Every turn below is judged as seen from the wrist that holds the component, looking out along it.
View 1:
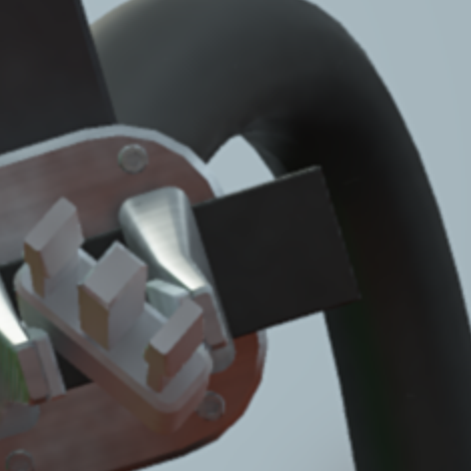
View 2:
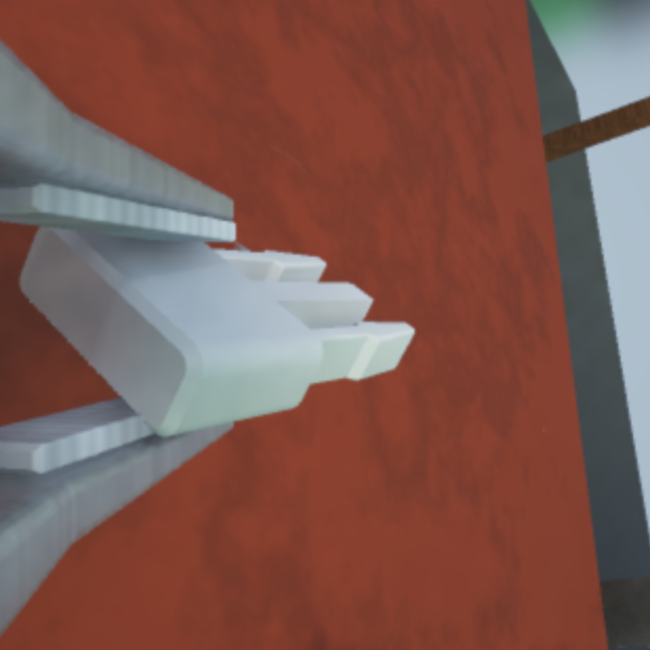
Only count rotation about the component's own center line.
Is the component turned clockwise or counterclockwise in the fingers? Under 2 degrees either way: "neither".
clockwise
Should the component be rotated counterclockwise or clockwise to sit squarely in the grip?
counterclockwise
